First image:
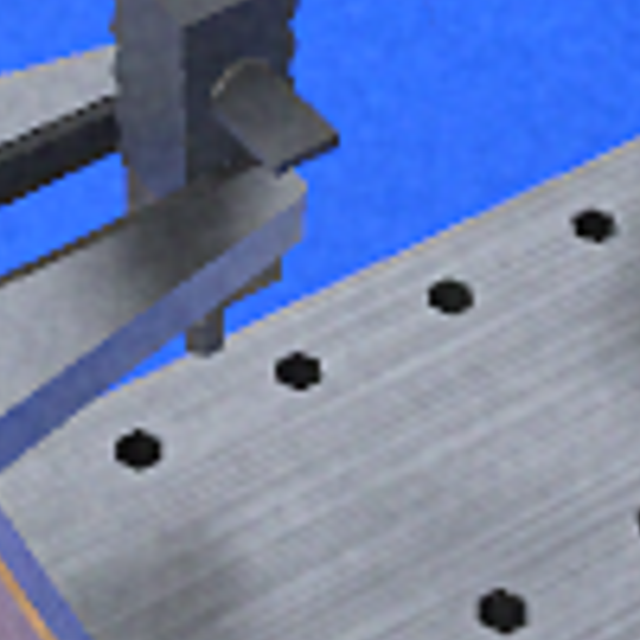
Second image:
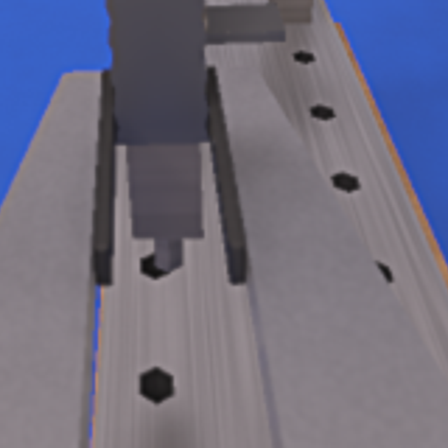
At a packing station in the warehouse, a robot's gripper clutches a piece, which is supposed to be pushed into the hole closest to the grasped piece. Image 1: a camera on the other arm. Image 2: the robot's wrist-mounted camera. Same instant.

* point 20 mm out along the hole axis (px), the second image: [155, 276]
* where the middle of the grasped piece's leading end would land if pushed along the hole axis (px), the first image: [198, 438]
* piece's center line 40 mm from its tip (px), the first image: [202, 37]
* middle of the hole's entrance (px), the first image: [138, 450]
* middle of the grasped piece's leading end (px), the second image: [169, 260]
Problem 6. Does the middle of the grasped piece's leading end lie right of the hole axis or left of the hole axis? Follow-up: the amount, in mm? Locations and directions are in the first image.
right, 6.3 mm
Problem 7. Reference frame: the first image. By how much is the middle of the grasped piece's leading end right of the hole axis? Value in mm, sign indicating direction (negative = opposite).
6.3
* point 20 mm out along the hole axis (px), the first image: [140, 330]
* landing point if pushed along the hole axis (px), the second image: [169, 345]
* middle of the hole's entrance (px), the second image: [156, 384]
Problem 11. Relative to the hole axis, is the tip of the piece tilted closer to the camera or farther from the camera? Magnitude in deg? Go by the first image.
closer, 1°
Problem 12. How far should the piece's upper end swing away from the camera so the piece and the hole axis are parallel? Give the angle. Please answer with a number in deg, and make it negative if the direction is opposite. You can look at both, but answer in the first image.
-1
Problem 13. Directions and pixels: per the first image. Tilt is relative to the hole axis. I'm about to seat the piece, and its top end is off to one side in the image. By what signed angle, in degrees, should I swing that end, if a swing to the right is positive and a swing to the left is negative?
2°
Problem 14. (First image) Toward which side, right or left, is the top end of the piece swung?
left
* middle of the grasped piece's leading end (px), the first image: [203, 342]
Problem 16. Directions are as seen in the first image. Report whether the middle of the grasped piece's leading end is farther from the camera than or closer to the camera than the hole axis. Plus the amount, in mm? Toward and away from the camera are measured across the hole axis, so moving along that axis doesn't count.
farther, 1.8 mm
